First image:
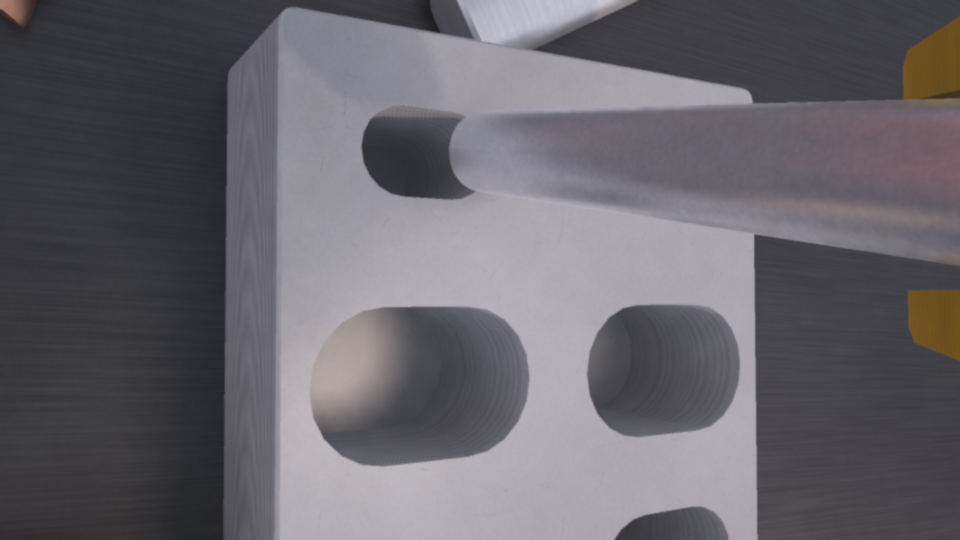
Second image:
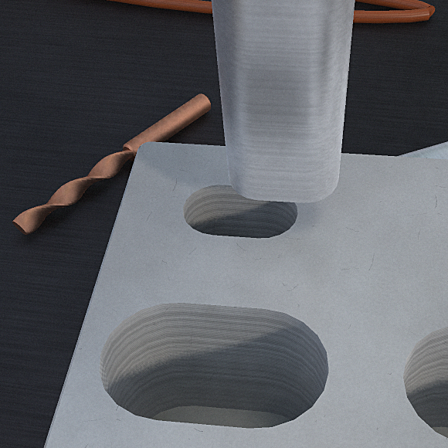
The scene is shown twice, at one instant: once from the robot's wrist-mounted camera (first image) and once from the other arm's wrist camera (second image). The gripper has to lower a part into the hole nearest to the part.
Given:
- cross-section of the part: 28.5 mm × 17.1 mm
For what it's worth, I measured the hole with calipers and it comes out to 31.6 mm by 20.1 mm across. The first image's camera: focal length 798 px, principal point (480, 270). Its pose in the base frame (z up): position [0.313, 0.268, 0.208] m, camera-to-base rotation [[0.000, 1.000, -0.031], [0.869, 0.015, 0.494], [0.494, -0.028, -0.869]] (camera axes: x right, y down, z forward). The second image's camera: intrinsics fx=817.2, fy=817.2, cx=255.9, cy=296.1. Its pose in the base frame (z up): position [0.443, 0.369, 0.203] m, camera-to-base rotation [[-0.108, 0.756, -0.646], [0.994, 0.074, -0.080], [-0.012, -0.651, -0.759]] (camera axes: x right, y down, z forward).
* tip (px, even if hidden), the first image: (505, 153)
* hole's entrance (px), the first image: (428, 153)
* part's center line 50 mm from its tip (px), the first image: (664, 163)
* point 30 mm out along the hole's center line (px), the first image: (497, 129)
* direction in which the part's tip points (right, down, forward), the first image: [-0.49, -0.16, 0.86]
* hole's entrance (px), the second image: (240, 210)
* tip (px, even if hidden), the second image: (283, 177)
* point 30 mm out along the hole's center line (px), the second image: (236, 121)
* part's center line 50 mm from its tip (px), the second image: (282, 26)
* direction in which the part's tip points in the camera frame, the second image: [0.03, 0.50, 0.87]
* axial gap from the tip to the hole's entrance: 13.8 mm
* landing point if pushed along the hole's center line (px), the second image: (282, 216)
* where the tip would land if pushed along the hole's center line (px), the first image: (474, 162)
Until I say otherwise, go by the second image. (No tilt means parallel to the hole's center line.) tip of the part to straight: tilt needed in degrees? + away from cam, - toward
-11°
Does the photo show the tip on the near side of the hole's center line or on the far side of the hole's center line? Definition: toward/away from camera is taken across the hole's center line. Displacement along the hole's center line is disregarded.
near side
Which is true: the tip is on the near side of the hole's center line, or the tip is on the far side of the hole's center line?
near side
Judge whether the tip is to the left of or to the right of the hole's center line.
right
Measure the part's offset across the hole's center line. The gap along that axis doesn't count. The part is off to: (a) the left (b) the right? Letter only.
b
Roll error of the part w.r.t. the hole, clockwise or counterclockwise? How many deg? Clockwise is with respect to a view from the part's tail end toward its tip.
0°
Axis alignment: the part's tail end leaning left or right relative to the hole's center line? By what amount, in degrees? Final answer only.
left, 1°
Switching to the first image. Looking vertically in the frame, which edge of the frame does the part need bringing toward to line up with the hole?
The top edge
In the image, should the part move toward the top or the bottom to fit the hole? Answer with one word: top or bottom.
top
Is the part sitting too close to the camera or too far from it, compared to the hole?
Too far
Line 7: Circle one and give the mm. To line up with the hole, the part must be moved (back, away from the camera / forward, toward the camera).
Forward, toward the camera, 10.7 mm
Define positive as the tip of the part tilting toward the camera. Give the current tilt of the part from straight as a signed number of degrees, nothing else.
-4
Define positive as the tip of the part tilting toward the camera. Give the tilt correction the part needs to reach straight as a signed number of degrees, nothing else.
4
